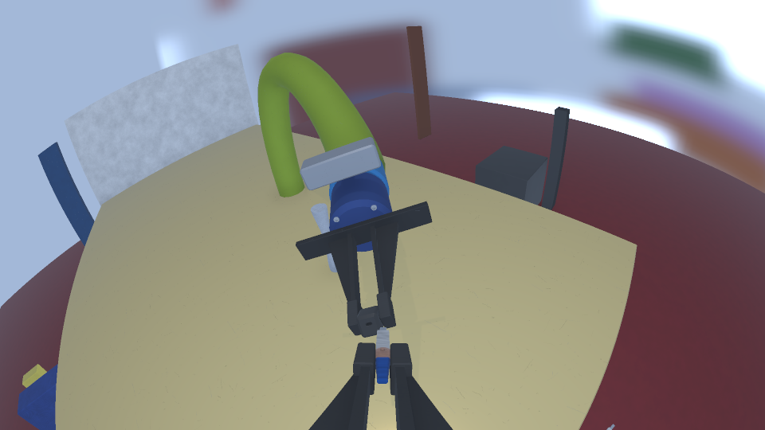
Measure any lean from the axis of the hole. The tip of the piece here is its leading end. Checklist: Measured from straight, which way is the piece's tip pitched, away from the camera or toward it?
The tip is pitched 4° away from the camera.
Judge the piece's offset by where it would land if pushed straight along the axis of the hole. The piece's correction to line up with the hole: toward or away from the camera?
Away
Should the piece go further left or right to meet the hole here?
left
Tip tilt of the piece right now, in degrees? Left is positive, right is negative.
+3°
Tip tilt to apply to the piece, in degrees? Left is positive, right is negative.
-3°
